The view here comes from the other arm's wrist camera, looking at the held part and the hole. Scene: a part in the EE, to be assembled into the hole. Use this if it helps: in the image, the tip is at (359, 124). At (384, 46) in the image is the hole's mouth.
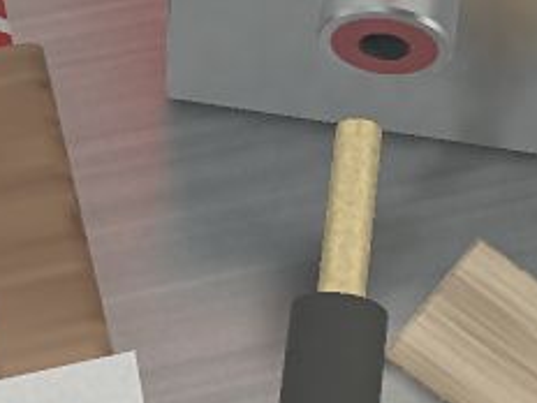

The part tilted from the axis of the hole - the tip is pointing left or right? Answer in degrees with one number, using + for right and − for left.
-1
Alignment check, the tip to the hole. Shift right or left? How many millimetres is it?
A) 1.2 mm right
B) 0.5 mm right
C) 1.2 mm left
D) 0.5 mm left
A
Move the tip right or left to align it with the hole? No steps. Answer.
right
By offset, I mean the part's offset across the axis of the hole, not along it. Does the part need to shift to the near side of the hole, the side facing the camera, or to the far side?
near
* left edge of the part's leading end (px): (344, 122)
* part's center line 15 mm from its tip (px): (343, 279)
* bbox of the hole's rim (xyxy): [357, 32, 410, 60]
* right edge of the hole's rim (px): (410, 50)
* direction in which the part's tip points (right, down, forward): [0.12, -0.87, 0.48]
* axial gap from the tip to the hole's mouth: 7.7 mm
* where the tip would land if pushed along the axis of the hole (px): (369, 49)
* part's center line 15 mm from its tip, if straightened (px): (338, 280)
